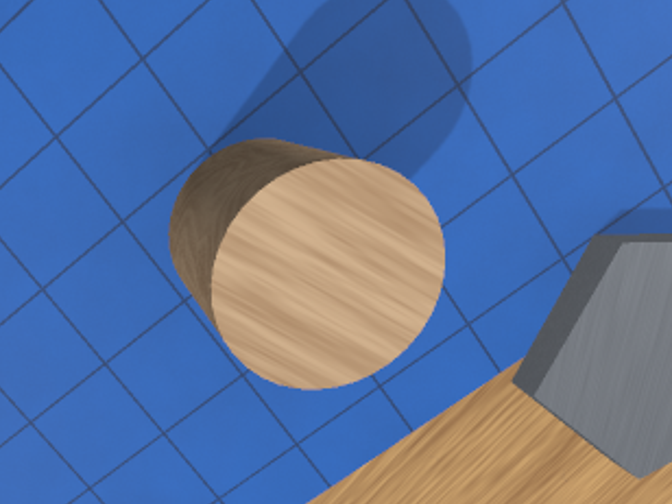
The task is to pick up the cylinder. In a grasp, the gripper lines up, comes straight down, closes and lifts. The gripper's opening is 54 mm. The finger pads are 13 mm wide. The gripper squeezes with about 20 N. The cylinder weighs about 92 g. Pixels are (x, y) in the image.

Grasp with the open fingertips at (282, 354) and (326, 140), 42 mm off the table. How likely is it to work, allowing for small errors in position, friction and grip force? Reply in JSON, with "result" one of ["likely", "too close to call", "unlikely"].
{"result": "too close to call"}
